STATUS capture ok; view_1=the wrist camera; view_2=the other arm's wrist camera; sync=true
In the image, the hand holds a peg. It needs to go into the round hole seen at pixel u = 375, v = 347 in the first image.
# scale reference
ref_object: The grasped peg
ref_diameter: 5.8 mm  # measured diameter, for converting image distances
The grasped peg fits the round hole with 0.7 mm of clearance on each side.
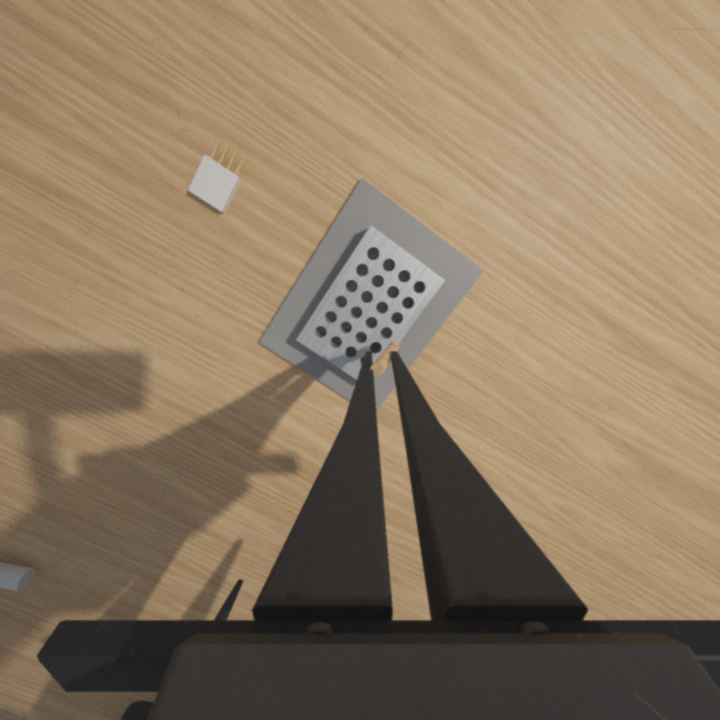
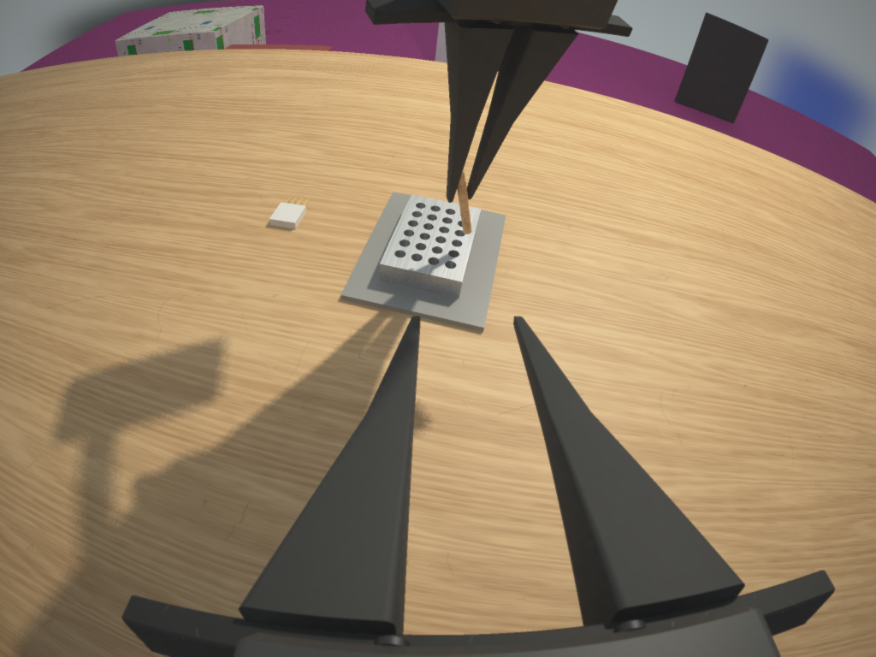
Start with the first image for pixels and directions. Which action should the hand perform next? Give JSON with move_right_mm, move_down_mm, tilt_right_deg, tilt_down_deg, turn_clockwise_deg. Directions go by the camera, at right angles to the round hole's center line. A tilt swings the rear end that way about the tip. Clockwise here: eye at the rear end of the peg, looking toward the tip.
{"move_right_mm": -9.8, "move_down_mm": 4.3, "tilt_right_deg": 14, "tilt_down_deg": 1, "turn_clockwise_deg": 0}
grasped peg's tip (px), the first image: (394,346)
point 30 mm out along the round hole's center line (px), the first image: (378,361)
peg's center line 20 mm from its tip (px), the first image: (388,354)
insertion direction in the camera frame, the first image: [0.00, -0.28, 0.96]
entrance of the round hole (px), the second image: (453,253)
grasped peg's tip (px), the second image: (467,231)
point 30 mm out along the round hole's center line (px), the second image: (459,217)
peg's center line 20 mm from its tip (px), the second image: (464,207)
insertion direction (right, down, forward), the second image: [-0.10, 0.63, 0.77]
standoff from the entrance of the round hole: 13.6 mm
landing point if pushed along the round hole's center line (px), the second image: (464,246)
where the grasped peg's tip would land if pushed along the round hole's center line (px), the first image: (392,340)

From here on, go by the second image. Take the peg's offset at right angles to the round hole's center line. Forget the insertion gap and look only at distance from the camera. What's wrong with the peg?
Too far from the camera.

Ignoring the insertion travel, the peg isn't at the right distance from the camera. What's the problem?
It's too far from the camera.
